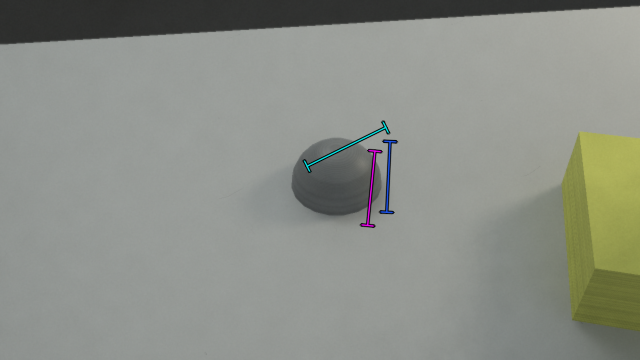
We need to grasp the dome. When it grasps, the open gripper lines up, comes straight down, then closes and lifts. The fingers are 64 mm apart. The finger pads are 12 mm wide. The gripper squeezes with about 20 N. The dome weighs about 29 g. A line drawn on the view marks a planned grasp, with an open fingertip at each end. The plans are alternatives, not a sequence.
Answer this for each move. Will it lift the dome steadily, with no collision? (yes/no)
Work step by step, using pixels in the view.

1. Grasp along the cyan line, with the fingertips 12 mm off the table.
Open fingertips: (307, 166) and (385, 127)
Way in: a finger hits the dome at (311, 157).
Answer: no

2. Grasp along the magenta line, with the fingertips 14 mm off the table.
Open fingertips: (367, 225) and (374, 151)
Way in: a finger hits the dome at (363, 147).
Answer: no
